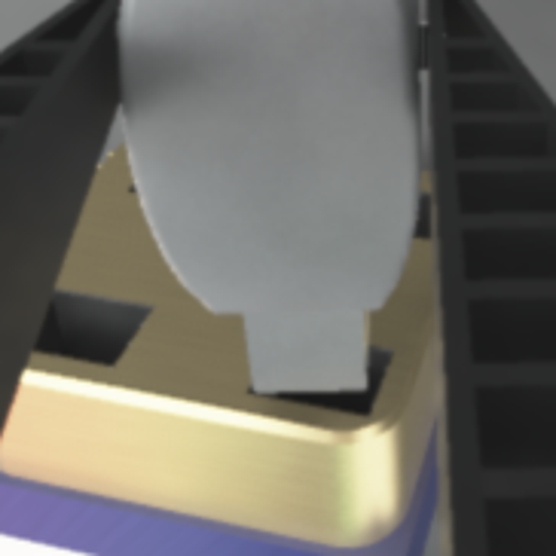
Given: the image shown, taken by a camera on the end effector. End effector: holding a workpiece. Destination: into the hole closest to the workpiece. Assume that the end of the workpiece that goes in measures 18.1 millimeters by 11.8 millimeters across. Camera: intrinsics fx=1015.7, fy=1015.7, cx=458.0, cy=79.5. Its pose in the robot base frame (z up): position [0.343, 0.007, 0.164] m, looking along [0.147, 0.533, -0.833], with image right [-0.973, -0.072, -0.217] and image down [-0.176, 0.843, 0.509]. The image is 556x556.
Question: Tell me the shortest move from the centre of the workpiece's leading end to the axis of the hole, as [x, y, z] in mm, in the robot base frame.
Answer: [-0.4, 0.0, -2.7]
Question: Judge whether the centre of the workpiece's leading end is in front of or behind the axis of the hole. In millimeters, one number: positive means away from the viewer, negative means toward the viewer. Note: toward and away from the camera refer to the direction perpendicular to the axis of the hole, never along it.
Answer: -2
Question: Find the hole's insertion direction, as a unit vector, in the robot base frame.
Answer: [-0.06, 1.00, 0.00]
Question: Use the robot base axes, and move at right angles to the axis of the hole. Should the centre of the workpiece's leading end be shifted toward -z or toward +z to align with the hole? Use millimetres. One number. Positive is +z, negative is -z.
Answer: -3
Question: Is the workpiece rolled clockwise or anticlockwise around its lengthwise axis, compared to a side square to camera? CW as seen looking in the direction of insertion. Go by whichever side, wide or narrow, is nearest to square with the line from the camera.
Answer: clockwise
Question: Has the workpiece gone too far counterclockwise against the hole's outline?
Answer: Yes
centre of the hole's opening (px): (322, 371)
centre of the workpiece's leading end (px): (313, 364)
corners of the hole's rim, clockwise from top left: (280, 330), (392, 351), (368, 415), (249, 392)
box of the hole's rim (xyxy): [249, 330, 392, 415]
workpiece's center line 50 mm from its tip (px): (291, 113)
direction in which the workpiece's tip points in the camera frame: [-0.01, 0.85, 0.52]
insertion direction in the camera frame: [-0.02, 0.85, 0.52]
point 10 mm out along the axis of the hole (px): (319, 328)
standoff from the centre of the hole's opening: 4 mm
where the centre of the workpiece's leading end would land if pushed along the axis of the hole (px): (314, 382)
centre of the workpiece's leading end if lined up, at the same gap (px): (321, 353)
